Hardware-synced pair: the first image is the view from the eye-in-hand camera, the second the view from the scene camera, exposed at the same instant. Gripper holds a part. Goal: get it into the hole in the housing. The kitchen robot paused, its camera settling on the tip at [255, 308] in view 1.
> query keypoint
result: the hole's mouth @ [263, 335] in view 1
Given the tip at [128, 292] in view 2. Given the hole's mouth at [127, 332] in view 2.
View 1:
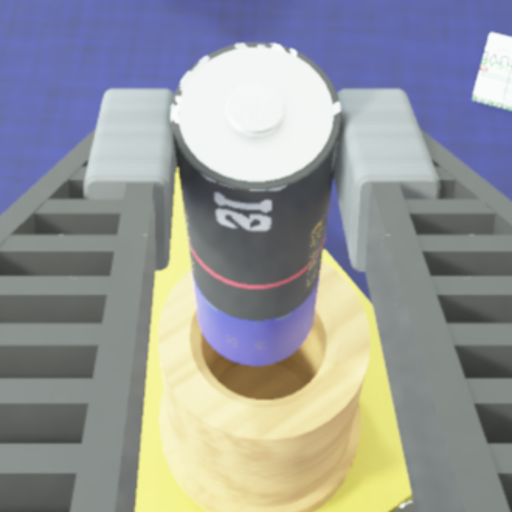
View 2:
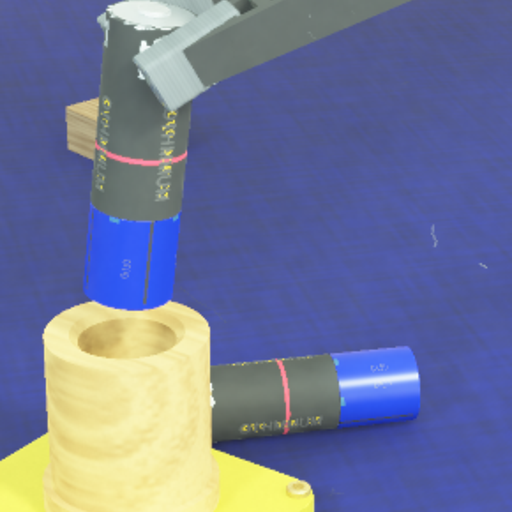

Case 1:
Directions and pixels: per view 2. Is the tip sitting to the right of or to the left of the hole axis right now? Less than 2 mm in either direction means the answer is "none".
none

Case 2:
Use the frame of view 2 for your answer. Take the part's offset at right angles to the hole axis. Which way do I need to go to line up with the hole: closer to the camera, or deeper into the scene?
Deeper into the scene.

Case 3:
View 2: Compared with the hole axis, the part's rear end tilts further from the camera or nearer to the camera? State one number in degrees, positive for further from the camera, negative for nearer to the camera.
1
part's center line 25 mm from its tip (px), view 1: [255, 253]
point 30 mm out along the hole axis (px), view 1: [267, 257]
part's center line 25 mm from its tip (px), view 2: [136, 196]
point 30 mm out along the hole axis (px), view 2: [123, 219]
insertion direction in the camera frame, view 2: [-0.06, 0.90, 0.42]
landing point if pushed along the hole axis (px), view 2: [129, 335]
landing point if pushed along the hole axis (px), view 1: [255, 335]

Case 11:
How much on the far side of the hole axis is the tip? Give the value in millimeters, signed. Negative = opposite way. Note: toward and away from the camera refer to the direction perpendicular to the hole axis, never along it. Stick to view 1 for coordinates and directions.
0
